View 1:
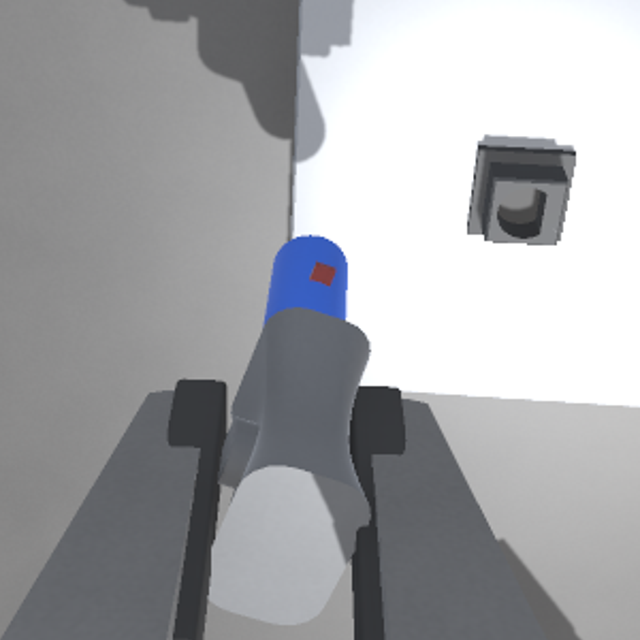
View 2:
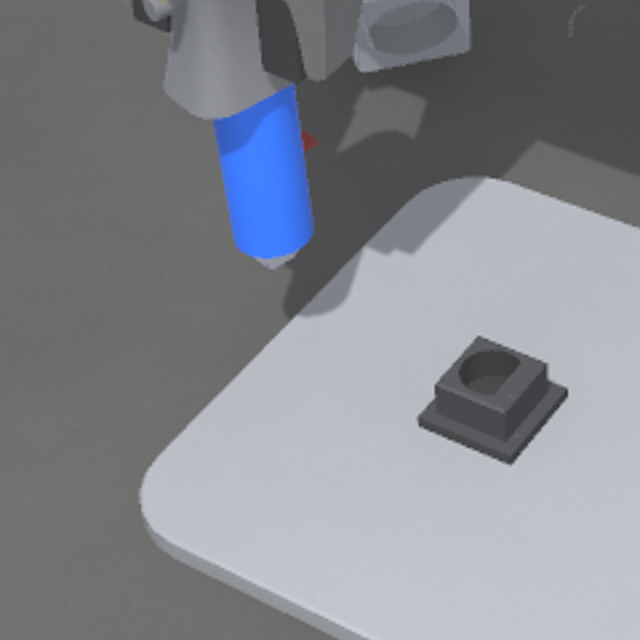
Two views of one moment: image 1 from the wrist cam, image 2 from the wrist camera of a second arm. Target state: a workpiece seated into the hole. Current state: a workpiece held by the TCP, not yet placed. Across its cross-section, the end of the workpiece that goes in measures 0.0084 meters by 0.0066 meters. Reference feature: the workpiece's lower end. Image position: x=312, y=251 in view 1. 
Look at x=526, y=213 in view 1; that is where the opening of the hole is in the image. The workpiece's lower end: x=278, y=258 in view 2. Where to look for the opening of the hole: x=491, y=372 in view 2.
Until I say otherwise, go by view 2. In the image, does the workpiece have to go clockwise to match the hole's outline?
No.

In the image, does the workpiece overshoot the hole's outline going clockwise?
Yes.

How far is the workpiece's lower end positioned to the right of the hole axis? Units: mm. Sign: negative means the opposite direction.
-29

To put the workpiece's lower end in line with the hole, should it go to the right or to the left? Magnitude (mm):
right, 29 mm

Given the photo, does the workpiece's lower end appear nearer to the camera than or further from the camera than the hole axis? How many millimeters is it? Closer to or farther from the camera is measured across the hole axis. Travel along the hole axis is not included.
further, 18 mm

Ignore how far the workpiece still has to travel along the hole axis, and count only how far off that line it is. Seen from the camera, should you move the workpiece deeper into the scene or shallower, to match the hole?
Shallower
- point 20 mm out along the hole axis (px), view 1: x=544, y=279
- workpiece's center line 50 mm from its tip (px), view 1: x=289, y=478
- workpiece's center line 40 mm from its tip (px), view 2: x=240, y=21
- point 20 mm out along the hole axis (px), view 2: x=485, y=264
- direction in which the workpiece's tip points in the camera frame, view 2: [0.07, 0.66, 0.75]
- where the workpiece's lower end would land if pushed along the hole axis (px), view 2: x=285, y=309
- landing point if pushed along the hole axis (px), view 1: x=315, y=221
